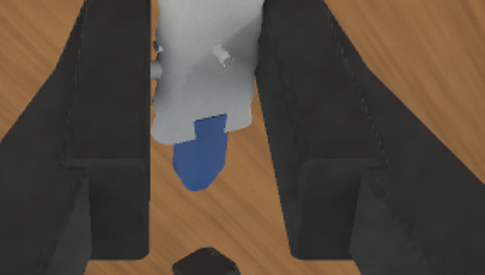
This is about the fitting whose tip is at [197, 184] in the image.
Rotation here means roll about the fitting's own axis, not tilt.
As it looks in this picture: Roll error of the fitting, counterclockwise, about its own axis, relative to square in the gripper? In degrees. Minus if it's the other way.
22
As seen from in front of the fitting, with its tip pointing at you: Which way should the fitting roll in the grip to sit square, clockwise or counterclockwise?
counterclockwise
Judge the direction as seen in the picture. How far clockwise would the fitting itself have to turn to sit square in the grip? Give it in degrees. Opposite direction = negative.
22
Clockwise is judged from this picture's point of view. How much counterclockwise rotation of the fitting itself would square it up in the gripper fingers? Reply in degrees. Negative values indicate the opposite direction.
-22
